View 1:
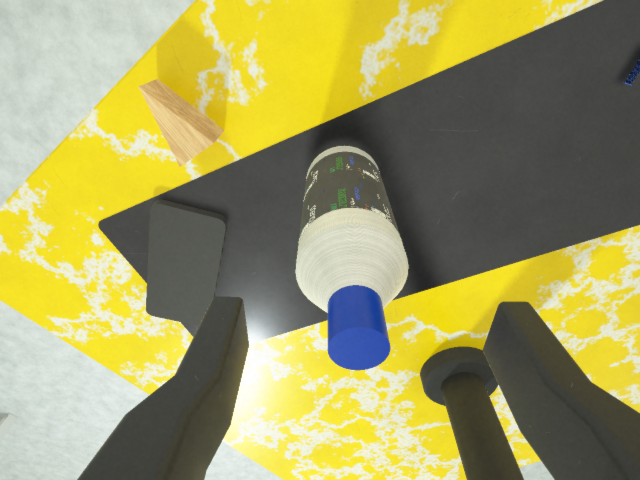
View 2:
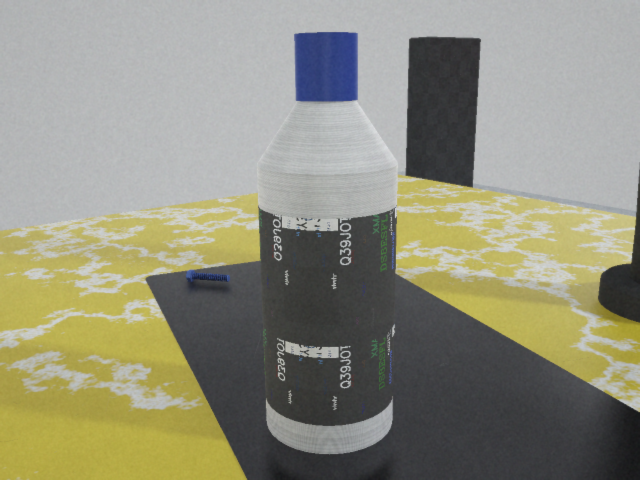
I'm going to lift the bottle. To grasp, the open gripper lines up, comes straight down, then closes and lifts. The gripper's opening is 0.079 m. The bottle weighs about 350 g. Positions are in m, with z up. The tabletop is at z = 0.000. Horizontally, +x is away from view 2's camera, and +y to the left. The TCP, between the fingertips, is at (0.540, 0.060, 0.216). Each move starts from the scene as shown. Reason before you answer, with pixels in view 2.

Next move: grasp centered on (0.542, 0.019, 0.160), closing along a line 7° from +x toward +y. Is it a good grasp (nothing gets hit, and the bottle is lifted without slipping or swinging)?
Open fingertips: (316, 96) and (337, 104)
Their height above the table: 0.160 m
Way in: clear.
The fingers overlap it by 0.028 m from their tips.
Width at the pads: 0.027 m
Once gripped, the pads press on it head-on.
Weight: about 350 g
Center of mass: (328, 275), 0.000 m horizontally from the middle of where it's gripped
The pads can hold that.
Answer: Yes

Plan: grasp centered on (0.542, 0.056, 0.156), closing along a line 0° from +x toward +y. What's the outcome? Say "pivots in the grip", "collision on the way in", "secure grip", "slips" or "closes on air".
Open fingertips: (230, 118) and (252, 106)
Their height above the table: 0.156 m
Way in: clear.
Between the pads: nothing. They close 0.010 m to the side of it.
Answer: closes on air

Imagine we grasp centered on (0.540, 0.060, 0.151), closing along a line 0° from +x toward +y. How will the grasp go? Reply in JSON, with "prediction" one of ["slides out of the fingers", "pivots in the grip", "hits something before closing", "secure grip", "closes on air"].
Open fingertips: (220, 132) and (245, 116)
Their height above the table: 0.151 m
Way in: clear.
Between the pads: nothing. They close 0.011 m to the side of it.
Answer: {"prediction": "closes on air"}

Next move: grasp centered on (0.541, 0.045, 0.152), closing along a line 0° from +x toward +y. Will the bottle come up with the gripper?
Open fingertips: (259, 126) and (275, 112)
Their height above the table: 0.152 m
Way in: clear.
The fingers overlap it by 0.005 m from their tips.
They meet a corner or a slope.
That's too steep for friction to hold.
Answer: No.

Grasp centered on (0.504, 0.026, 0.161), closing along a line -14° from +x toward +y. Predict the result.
Open fingertips: (277, 111) and (330, 99)
Their height above the table: 0.161 m
Way in: a finger hits the bottle at (305, 36).
Answer: A finger hits the bottle on the way in.

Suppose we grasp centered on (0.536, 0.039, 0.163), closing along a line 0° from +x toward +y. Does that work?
Open fingertips: (272, 100) and (285, 92)
Their height above the table: 0.163 m
Way in: clear.
The fingers overlap it by 0.026 m from their tips.
They meet a corner or a slope.
That's too steep for friction to hold.
Answer: No.

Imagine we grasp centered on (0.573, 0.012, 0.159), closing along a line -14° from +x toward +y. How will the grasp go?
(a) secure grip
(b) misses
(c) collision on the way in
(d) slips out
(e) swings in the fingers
Open fingertips: (320, 104) and (354, 96)
Their height above the table: 0.159 m
Way in: a finger hits the bottle at (295, 33).
Answer: c
